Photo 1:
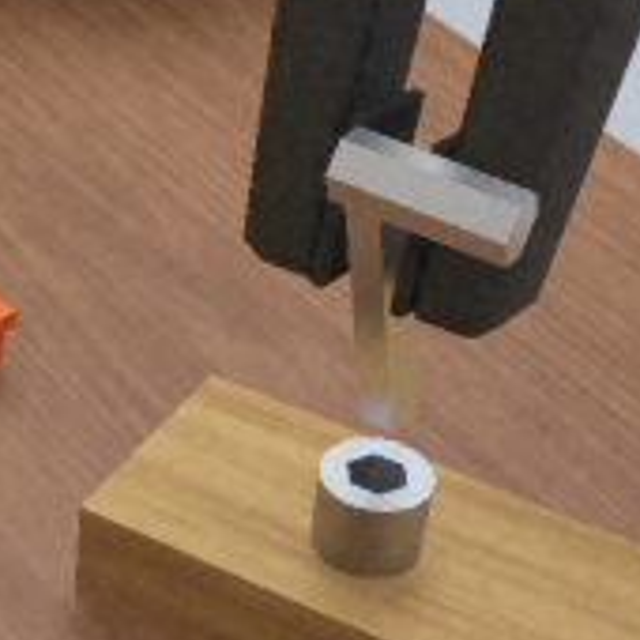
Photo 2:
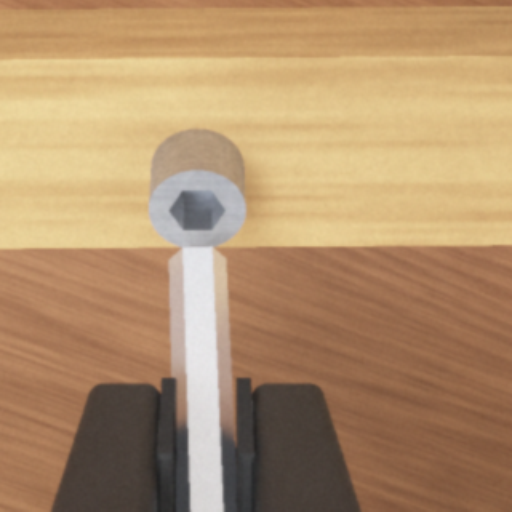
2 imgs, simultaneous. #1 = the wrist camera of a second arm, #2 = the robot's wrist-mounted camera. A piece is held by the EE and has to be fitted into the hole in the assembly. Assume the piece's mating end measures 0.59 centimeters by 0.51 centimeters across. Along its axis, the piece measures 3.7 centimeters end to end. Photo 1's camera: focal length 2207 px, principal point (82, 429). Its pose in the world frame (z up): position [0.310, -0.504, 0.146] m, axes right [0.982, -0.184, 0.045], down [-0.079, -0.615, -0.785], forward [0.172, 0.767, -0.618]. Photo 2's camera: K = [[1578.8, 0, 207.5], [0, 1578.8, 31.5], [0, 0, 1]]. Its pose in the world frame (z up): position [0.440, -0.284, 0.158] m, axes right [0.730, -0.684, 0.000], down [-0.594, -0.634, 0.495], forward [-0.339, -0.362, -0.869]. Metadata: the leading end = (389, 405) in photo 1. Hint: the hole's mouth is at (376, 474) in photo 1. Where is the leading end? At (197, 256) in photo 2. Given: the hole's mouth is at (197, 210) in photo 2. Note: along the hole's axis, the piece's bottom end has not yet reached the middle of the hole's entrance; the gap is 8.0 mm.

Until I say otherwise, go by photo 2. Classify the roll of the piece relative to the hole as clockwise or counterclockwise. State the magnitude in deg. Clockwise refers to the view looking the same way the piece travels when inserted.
0°
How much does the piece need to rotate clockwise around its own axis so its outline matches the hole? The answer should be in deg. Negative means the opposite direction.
0
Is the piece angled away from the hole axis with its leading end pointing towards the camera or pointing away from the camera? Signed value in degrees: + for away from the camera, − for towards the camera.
-24
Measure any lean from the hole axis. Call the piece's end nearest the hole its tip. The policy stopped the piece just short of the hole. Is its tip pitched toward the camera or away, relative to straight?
Its tip is pitched toward the camera.
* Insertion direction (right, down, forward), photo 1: [-0.05, 0.78, 0.62]
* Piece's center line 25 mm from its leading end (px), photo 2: (205, 491)
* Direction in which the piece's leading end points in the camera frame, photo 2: [-0.04, -0.80, 0.60]
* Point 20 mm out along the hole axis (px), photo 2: (196, 332)
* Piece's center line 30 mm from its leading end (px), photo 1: (378, 206)
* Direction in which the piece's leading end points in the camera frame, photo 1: [0.14, 0.50, 0.85]
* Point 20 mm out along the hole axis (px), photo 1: (406, 293)
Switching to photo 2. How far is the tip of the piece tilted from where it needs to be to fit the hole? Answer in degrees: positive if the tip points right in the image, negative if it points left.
-2°
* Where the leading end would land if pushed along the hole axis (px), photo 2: (197, 210)
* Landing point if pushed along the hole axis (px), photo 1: (377, 474)
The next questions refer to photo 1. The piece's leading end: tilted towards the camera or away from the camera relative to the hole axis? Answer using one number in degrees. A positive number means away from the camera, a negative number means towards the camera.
+23
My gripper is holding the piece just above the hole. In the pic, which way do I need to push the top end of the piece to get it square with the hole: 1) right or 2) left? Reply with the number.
1
